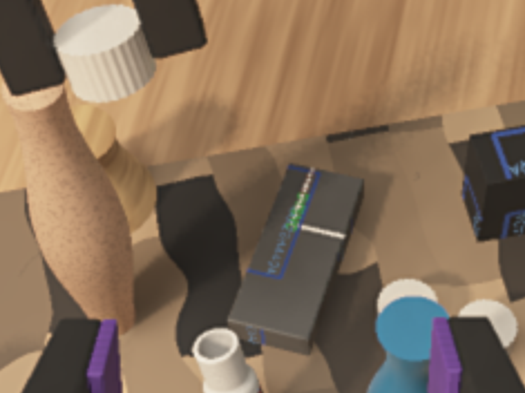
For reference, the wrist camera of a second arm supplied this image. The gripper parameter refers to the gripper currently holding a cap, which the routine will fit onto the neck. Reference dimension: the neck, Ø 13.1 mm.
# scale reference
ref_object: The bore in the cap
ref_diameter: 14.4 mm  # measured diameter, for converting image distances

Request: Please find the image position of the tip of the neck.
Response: (215, 345)
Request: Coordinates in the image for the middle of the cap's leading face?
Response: (114, 76)
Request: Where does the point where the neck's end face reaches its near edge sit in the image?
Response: (221, 360)
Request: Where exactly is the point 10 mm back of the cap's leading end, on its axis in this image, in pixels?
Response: (100, 38)
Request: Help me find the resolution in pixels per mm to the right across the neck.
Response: 3.5
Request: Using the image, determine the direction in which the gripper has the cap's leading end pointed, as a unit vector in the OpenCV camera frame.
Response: [0.17, 0.67, 0.72]
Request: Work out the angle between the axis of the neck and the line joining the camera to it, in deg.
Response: 45
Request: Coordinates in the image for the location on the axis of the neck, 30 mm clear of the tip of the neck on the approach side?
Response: (186, 270)
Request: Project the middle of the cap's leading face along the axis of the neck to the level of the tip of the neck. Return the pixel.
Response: (214, 336)
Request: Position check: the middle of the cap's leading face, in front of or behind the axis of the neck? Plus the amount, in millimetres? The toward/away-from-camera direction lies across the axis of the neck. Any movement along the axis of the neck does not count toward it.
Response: 3.3 mm behind
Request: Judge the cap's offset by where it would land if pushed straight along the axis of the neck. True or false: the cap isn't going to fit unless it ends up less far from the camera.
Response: True
